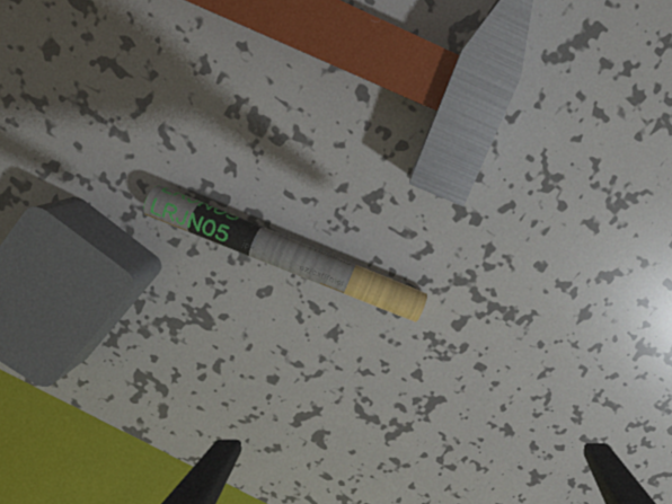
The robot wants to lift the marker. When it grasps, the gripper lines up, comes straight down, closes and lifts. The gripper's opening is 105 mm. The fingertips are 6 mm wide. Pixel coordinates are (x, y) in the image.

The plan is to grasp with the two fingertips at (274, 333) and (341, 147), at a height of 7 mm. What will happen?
It's held firmly, and lifts cleanly.
